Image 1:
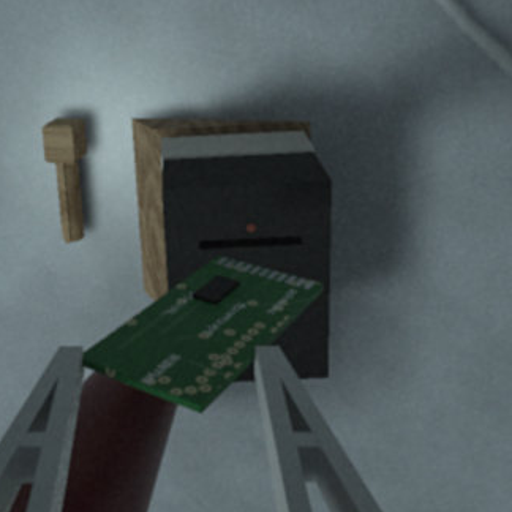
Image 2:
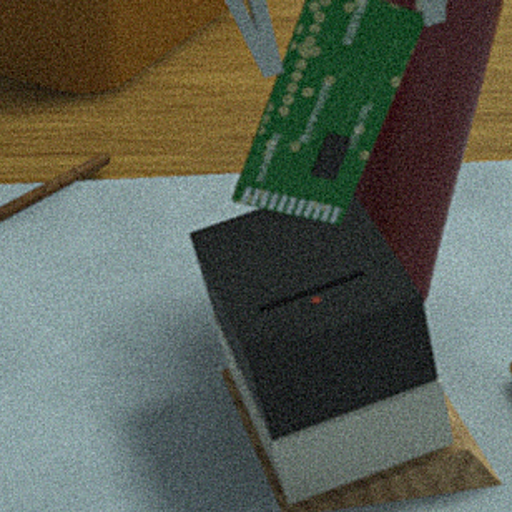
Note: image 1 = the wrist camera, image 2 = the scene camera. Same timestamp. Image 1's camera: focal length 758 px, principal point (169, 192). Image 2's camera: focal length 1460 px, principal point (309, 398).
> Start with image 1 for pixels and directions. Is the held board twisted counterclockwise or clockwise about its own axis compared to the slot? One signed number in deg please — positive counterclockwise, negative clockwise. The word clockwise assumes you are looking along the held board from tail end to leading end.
-3.1
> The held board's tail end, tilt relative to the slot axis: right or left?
Left
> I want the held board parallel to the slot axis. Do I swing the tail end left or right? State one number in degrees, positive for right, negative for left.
32.4
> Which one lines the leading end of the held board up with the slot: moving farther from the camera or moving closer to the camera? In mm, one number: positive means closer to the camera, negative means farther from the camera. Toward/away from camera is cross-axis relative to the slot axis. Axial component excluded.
-3.0
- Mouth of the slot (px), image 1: (251, 242)
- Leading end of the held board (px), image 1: (269, 272)
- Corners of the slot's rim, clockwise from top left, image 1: (199, 240), (303, 235), (303, 244), (199, 249)
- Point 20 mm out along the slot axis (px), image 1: (260, 279)
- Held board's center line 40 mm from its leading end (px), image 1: (161, 362)
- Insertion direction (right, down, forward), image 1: [0.00, -0.33, 0.94]
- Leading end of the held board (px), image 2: (286, 212)
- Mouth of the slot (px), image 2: (311, 291)
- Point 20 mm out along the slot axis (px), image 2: (291, 217)
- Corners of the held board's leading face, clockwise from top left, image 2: (231, 198), (337, 222), (339, 226), (232, 202)
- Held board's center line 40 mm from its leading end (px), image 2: (356, 34)
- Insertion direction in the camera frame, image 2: [0.20, 0.74, 0.64]
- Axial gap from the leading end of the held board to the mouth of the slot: 23.8 mm
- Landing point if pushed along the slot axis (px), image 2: (309, 302)
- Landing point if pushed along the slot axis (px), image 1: (257, 229)
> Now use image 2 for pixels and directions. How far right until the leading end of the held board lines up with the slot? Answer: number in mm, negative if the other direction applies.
0.9
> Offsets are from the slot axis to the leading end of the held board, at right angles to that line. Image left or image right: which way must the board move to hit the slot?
Image right
